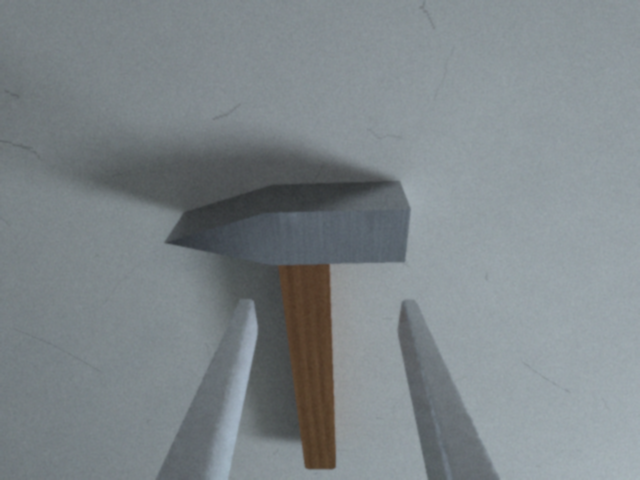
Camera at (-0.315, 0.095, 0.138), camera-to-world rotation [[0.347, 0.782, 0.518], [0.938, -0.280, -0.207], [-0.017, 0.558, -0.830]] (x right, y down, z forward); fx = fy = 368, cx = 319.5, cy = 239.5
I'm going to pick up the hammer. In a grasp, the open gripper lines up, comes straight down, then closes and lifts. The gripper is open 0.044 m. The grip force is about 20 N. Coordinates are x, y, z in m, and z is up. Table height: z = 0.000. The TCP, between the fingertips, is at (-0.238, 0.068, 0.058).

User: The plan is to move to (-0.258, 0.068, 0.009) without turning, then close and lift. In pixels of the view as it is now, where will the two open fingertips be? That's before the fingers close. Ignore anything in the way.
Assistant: (252, 187) and (366, 187)

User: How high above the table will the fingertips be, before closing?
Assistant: 0.009 m

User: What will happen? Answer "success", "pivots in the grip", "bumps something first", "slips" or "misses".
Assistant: bumps something first

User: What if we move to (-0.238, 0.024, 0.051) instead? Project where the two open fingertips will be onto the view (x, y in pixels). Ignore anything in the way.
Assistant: (143, 332) and (269, 333)

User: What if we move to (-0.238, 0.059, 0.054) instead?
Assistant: (231, 314) and (369, 315)

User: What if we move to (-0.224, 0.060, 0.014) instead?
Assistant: (270, 267) and (373, 267)
